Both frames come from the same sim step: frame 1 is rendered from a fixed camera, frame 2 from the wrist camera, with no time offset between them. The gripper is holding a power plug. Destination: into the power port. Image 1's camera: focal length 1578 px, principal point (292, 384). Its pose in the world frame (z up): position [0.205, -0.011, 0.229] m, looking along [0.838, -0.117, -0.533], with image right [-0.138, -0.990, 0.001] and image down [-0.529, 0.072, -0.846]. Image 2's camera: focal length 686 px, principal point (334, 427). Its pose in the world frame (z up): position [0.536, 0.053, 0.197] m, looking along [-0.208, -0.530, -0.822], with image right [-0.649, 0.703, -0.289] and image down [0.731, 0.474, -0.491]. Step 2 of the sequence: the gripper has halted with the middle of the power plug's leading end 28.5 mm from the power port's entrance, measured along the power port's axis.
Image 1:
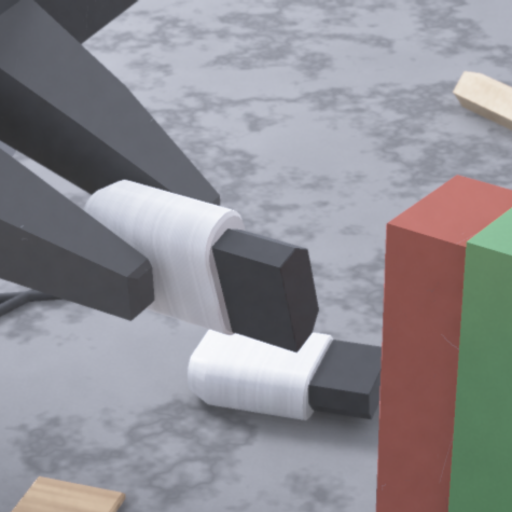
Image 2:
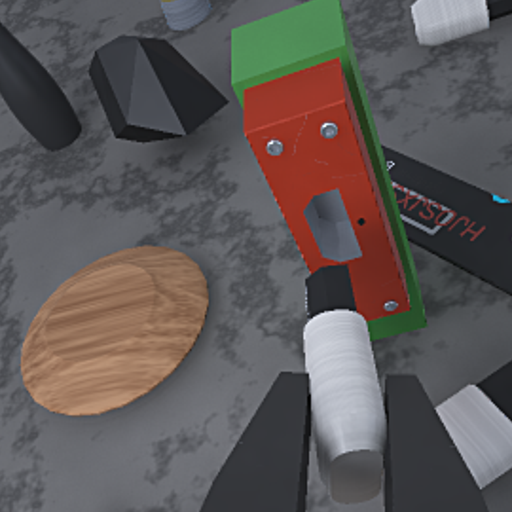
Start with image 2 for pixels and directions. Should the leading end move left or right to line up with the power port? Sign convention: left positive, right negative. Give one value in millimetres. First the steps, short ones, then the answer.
Leading end at (326, 301), power port at (332, 229)
Gap along the axis ≈ 28.5 mm
Pushed straight in, it lands at (319, 221)
Its miss has a component of 11.8 px left
Scale that way ≈ 3.73 px/mm
Offset = 11.8 / 3.73 = 3.2 mm
Answer: -3.2
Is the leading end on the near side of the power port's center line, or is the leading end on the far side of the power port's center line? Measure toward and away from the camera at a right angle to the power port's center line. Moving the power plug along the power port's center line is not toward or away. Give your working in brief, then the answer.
Image 2: leading end at (326, 301), power port at (332, 229)
Image 1: leading end at (302, 295), power port at (417, 359)
Let g be the gap along the axis, d the offset away from image 2's camera, and s the offset to the right in image 2
s ≈ -3.2 mm
In image 2 it looks 16.7 mm out along the axis: 0.67 g + 0.74 d + 0.01 s = 16.7
In image 1 it looks 25.9 mm out along the axis: 0.91 g - 0.31 d + 0.28 s = 25.9
Solving: g = 28.4 mm, d = -3.1 mm
Answer: near side
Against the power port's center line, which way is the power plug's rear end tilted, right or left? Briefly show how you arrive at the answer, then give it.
Leading end at (326, 301)
30 mm back along its center line: (343, 401)
If it were straight, that would be at (336, 403)
The difference has a component of 7.5 px right
At about 4.53 px/mm, that's 7.5 / 4.53 = 1.7 mm
Its rear end leans asin(1.7 / 30) = 3° that way, so its leading end points left
Answer: right
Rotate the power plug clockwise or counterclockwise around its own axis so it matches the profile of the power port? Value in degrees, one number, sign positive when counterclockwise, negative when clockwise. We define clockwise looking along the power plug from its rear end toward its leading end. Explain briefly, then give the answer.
Across its leading end, its midline runs from (306, 303) to (347, 299)
Matched to the power port, that would run from (307, 307) to (346, 295)
So it's rolled about 17° clockwise
Answer: 17
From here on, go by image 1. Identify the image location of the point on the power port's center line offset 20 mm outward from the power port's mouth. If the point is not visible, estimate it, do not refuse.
(330, 329)
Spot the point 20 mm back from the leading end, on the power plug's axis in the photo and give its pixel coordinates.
(219, 270)
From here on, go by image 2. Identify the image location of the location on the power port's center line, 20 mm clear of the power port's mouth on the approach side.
(337, 284)
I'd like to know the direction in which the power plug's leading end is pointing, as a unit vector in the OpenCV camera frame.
[-0.13, -0.83, 0.54]
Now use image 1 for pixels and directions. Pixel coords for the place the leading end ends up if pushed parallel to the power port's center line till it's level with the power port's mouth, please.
(424, 337)
